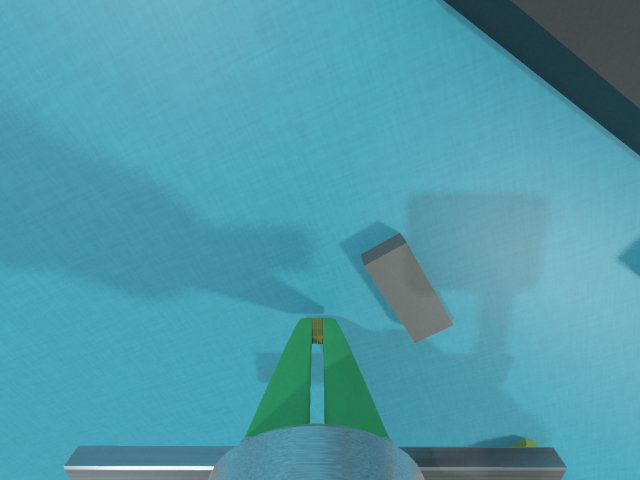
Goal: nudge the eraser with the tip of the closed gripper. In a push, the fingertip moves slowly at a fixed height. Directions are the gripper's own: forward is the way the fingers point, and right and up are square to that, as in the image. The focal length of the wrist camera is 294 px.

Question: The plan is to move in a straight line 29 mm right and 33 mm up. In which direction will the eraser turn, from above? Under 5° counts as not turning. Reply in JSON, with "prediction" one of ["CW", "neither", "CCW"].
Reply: {"prediction": "CW"}

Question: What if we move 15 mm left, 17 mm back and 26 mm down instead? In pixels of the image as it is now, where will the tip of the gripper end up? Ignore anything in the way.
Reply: (285, 387)

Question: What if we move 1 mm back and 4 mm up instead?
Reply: (317, 316)
